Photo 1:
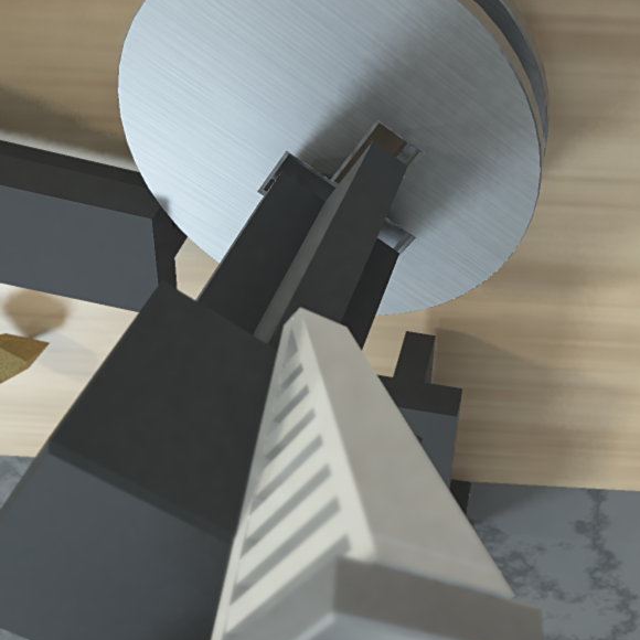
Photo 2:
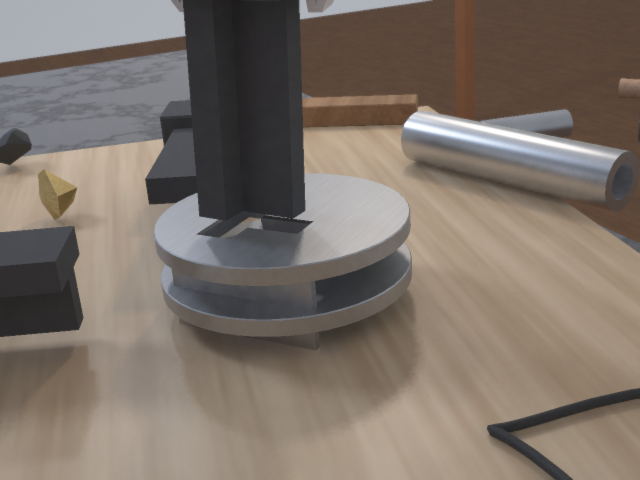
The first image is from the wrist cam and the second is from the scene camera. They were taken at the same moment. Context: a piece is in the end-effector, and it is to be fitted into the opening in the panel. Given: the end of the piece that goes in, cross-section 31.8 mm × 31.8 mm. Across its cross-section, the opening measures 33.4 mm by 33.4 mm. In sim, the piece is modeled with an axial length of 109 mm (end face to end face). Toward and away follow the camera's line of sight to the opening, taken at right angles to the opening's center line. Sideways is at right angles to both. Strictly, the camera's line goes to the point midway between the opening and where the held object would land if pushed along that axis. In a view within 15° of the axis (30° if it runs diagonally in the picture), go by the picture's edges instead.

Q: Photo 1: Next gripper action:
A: Tilt the piece's tail end 2° right and 2° farther from the camera, pivoting on its tip. Then slide it straight in.
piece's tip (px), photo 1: (352, 200)
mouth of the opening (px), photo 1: (360, 187)
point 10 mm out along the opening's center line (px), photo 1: (350, 211)
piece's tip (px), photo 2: (260, 208)
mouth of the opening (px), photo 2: (263, 222)
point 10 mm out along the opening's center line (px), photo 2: (260, 196)
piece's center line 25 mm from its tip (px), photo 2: (257, 141)
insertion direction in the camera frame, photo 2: [0.07, 0.92, 0.39]
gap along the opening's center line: 5.0 mm
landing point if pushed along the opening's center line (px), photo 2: (262, 221)
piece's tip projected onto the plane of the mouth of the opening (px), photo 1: (357, 188)
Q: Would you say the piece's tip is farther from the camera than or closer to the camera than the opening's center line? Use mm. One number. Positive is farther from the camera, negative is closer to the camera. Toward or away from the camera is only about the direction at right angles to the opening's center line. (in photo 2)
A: 0.5
